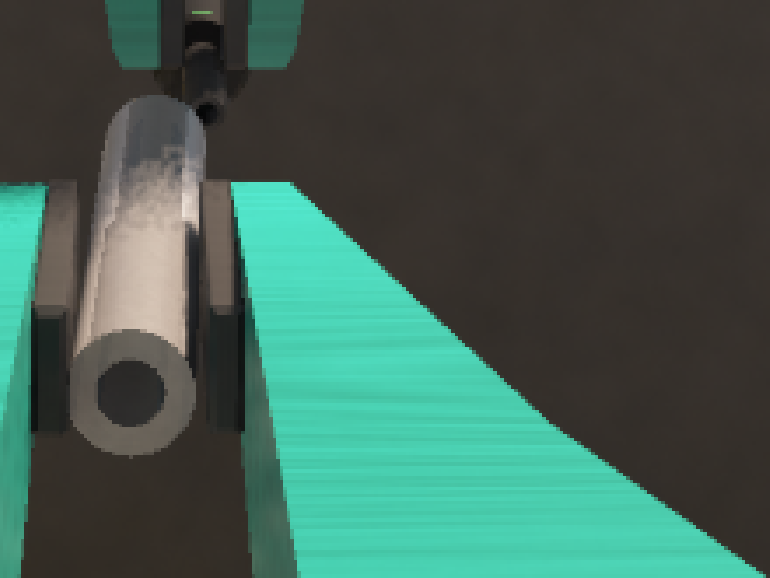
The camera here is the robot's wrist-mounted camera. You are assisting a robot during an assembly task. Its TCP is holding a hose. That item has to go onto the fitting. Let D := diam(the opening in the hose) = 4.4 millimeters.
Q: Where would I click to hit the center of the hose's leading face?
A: [156, 142]
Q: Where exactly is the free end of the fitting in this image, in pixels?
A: [207, 113]
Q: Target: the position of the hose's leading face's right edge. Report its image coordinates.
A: [206, 142]
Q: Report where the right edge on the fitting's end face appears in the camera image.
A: [225, 113]
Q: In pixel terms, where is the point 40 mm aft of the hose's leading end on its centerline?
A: [136, 333]
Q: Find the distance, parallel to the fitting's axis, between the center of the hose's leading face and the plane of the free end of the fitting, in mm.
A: Hard to tell when looking along the axis: roughly 0 to 18 mm. A look from the side would help.
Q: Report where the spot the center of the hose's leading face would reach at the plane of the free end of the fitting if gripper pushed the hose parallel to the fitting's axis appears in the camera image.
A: [155, 110]
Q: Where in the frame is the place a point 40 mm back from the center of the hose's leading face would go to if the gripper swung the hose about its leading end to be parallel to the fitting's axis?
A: [159, 300]
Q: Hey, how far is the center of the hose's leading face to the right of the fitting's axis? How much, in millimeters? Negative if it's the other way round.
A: -4.4
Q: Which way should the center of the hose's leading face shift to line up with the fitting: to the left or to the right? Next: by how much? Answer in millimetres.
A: right, 4.4 mm
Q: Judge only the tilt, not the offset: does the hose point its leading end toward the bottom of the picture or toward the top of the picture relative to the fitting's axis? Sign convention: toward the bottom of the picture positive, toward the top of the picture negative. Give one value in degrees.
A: -3
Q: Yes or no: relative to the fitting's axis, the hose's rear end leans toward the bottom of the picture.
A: yes
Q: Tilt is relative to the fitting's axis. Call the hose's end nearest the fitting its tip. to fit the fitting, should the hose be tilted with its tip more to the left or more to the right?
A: left
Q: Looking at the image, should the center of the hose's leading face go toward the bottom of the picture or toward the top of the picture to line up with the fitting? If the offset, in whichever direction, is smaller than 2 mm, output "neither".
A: neither
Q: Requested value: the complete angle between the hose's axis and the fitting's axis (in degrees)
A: 4°
